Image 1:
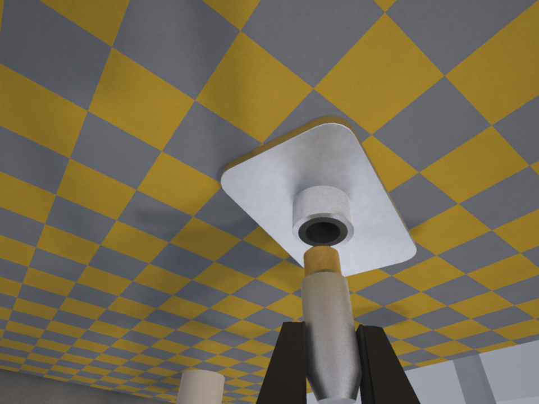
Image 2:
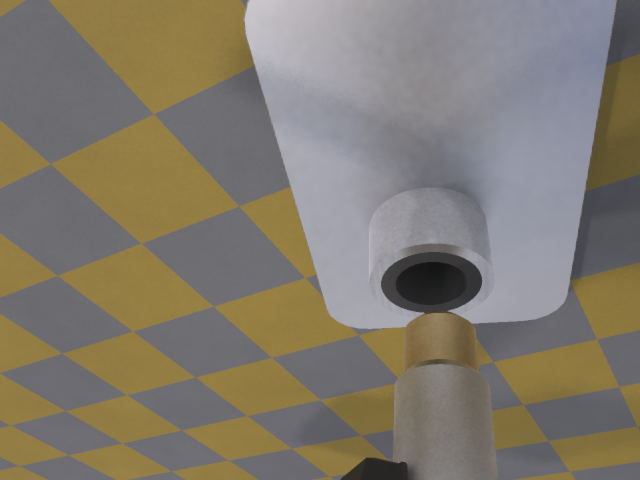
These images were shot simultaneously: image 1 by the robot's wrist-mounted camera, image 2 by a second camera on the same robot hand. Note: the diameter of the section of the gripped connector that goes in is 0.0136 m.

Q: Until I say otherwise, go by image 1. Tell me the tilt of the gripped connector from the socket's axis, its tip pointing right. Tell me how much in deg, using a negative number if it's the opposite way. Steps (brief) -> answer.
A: Tip at [320, 251]
50 mm back along its center line: [335, 395]
If it were straight, that would be at [328, 395]
The difference has a component of 7.2 px right
At about 3.49 px/mm, that's 7.2 / 3.49 = 2.1 mm
Its rear end leans asin(2.1 / 50) = 2° that way, so its tip points left
Answer: -2
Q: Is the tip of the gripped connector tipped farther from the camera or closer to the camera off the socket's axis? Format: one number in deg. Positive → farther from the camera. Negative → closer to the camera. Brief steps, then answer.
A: If it were straight, the gripped connector would be seen about 56° from end-on
It's seen about 57° from end-on
Its rear end leans 57 - 56 = 1° farther from the camera, so its tip points closer to the camera
Answer: -1
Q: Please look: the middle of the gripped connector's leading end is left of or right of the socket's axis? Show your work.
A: Tip at [320, 251], socket at [322, 232]
Gap along the axis ≈ 9.4 mm
Pushed straight in, it lands at [319, 232]
Its miss has a component of 3.2 px left
Scale that way ≈ 2.46 px/mm
Offset = 3.2 / 2.46 = 1.3 mm
Answer: left
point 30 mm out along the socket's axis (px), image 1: [327, 301]
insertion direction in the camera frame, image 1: [0.05, -0.74, 0.67]
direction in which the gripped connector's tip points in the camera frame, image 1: [0.01, -0.75, 0.66]
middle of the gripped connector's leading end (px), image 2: [439, 325]
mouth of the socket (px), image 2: [431, 284]
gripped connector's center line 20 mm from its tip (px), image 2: [442, 420]
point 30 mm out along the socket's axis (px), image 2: [440, 422]
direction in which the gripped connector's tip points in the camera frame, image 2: [0.09, -0.74, 0.67]
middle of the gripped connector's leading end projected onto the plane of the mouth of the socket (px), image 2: [436, 286]
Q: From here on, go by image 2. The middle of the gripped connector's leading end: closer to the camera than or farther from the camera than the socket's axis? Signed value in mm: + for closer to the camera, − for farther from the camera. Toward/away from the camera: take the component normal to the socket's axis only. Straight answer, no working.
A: -0.9
